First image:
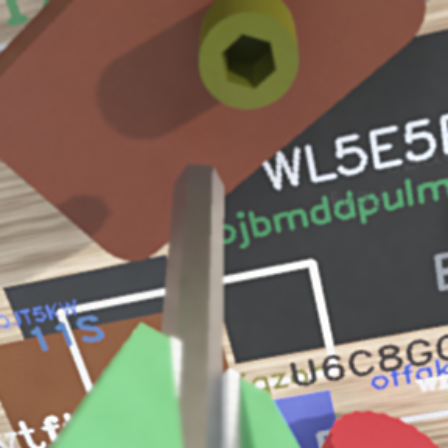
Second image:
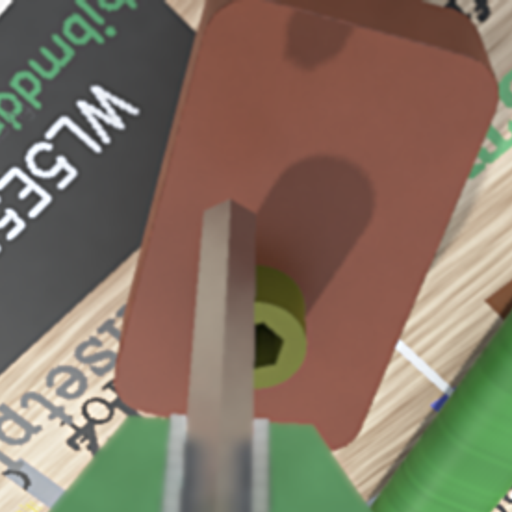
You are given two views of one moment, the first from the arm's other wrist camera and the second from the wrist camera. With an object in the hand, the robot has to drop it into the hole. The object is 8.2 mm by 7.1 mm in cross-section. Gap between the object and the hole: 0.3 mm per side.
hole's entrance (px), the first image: (248,61)
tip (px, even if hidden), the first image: (198,183)
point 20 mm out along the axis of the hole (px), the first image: (250,117)
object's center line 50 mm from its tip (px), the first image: (190,367)
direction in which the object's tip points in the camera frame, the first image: [0.04, -0.62, 0.79]
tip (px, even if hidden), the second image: (229,224)
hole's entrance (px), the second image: (255,346)
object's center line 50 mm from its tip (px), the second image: (218,444)
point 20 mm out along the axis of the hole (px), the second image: (254,426)
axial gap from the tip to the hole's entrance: 1 mm
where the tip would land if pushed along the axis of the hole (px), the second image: (229,219)
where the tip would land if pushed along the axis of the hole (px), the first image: (199,179)

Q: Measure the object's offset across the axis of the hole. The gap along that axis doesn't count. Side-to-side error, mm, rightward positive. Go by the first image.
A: -8 mm

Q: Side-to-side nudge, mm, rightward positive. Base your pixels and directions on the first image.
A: 8 mm

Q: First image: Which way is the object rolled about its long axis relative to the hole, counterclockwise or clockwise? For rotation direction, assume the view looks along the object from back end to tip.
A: counterclockwise

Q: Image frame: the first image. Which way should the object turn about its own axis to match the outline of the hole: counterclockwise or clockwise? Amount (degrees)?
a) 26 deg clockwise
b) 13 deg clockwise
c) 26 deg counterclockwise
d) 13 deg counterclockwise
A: b

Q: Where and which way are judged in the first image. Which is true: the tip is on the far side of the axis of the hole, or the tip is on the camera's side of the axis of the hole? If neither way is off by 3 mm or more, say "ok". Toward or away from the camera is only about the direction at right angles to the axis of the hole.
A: far side

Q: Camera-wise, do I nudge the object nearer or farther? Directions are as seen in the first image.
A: nearer
